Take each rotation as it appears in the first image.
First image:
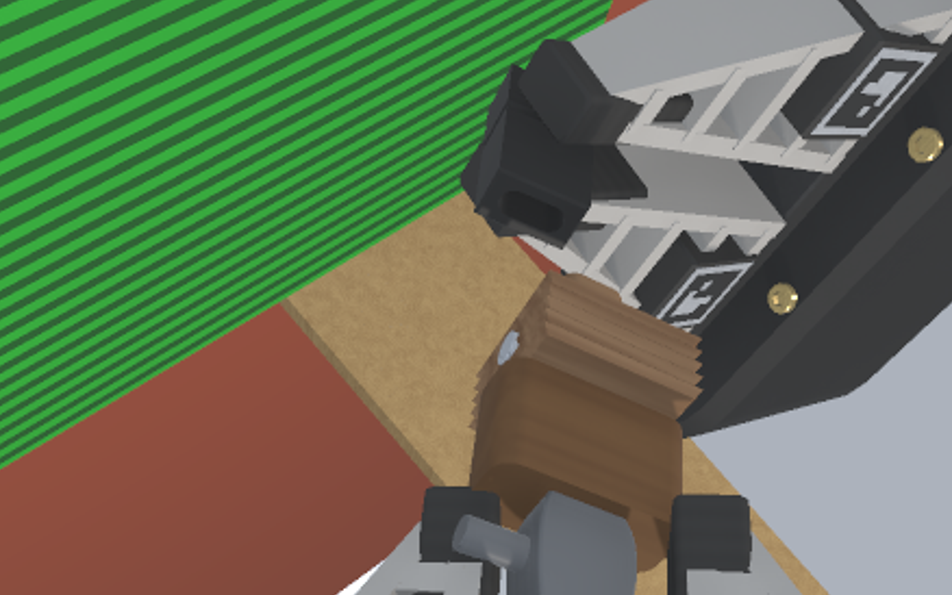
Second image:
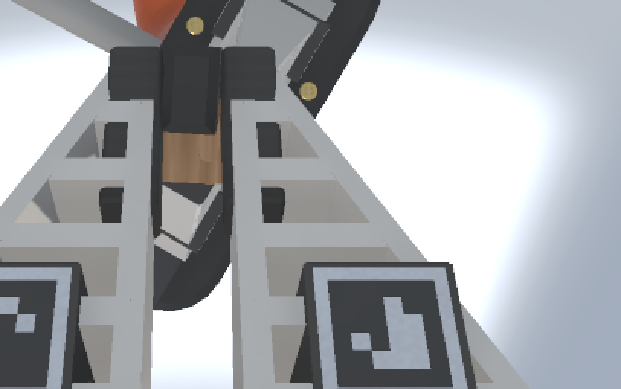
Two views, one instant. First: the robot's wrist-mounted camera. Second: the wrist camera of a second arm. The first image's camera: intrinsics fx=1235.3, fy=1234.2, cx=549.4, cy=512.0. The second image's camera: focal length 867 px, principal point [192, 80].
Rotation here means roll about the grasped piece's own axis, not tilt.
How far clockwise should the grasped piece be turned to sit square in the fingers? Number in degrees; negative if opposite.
-28

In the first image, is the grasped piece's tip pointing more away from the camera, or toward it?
Away

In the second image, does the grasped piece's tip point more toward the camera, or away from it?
Toward
